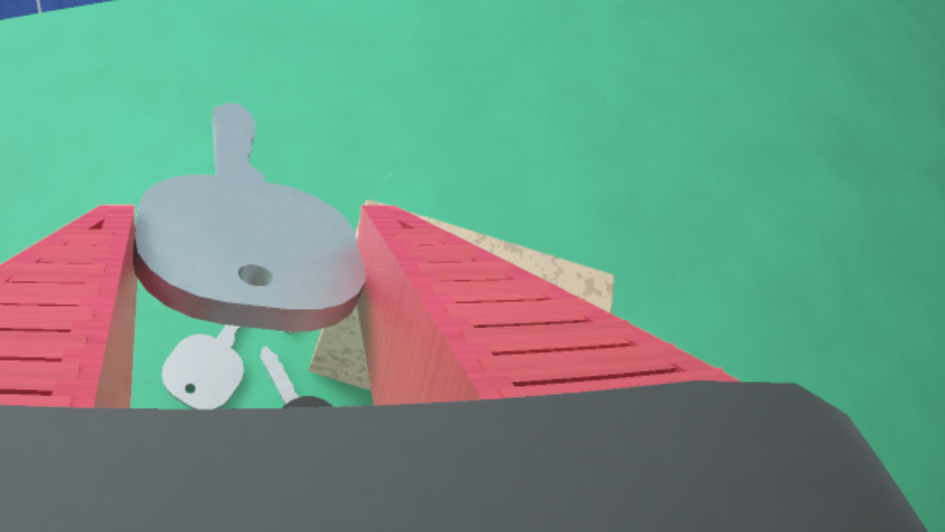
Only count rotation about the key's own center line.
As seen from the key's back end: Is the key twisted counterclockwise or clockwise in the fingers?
Clockwise
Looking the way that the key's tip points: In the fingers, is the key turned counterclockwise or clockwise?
Clockwise
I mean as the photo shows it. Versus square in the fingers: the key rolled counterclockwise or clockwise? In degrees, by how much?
Clockwise, 8.7°
